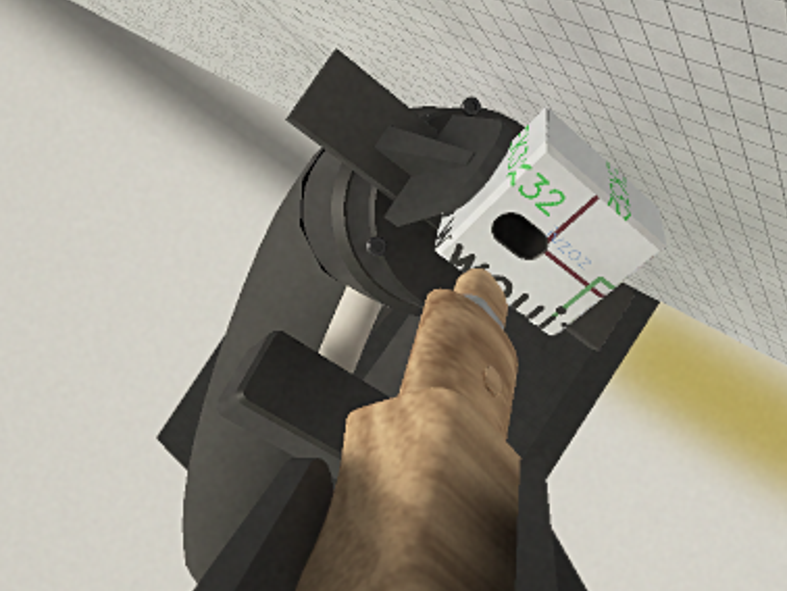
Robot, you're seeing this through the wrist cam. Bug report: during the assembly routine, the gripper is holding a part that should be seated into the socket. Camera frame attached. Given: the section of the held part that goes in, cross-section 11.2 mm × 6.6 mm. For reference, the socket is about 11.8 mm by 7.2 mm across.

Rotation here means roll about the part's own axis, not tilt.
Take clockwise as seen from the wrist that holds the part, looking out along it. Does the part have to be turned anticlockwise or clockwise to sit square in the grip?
Clockwise
